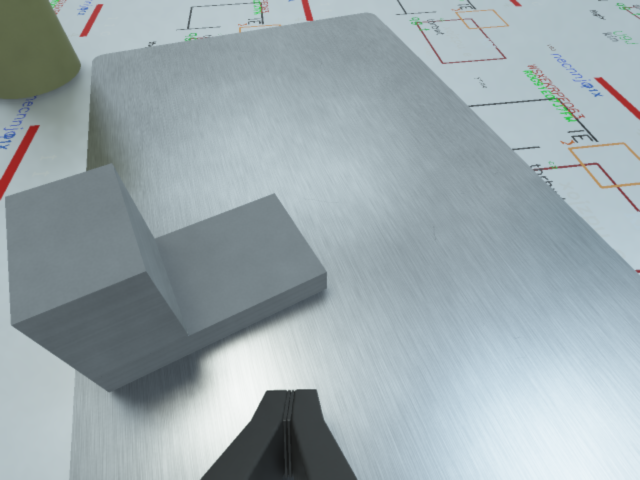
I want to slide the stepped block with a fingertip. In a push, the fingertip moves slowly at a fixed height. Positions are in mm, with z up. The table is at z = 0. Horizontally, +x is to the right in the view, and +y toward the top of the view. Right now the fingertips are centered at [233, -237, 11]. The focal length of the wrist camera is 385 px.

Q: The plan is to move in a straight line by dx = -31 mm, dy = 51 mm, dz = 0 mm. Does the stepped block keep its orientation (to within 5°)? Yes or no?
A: No

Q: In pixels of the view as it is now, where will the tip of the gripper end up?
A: [221, 281]

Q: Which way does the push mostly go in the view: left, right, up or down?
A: up

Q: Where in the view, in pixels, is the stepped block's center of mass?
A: [153, 274]

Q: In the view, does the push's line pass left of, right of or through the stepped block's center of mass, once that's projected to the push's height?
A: Right of it
